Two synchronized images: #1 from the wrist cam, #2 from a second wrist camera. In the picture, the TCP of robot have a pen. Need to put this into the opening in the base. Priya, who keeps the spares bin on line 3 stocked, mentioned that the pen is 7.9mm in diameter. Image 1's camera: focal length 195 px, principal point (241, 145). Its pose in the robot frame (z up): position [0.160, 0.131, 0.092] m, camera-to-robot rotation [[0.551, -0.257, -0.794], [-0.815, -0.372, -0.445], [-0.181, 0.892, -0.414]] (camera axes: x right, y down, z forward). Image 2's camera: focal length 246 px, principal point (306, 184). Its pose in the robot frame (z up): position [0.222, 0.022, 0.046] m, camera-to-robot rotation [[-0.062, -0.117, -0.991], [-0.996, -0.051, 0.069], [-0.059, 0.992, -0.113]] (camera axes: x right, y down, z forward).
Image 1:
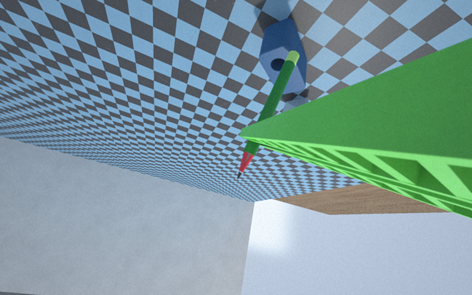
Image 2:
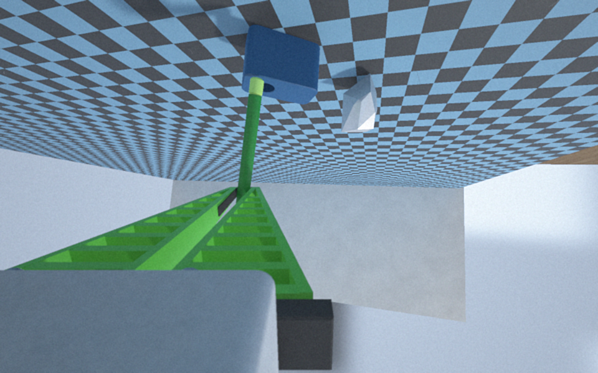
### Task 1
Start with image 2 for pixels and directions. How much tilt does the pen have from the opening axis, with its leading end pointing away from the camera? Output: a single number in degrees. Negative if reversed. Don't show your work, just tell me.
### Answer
-16
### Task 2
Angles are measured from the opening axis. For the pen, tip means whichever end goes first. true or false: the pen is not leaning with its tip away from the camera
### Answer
true
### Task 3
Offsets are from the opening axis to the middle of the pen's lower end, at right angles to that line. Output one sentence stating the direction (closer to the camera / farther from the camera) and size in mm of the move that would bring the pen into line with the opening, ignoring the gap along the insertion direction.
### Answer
Move it 16.2 mm farther from the camera.
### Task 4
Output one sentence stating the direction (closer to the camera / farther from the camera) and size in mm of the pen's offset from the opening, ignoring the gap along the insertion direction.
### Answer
The pen is 16.2 mm closer to the camera.
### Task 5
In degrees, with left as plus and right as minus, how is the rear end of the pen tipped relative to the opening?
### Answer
+2°
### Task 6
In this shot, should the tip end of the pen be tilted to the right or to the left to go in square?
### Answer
It should be tilted to the left.
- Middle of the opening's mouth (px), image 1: (278, 65)
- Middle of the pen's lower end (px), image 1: (294, 53)
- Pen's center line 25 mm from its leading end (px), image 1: (281, 82)
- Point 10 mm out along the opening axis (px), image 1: (277, 74)
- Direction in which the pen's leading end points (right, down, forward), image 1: [0.41, -0.88, 0.24]
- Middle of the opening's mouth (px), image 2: (265, 87)
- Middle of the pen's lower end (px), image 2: (257, 78)
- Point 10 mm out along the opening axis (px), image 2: (263, 102)
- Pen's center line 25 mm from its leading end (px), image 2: (252, 121)
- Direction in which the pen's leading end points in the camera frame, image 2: [0.16, -0.97, -0.16]
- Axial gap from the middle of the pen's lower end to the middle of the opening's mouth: 3.2 mm
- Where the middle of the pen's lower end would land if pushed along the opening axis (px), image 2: (257, 73)
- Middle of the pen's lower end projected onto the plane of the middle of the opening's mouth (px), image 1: (294, 50)
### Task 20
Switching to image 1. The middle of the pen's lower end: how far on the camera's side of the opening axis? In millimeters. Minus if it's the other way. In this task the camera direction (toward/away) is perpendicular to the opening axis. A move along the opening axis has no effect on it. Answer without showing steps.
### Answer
13.3
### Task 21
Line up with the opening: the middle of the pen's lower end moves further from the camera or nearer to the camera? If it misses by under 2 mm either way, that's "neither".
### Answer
Further
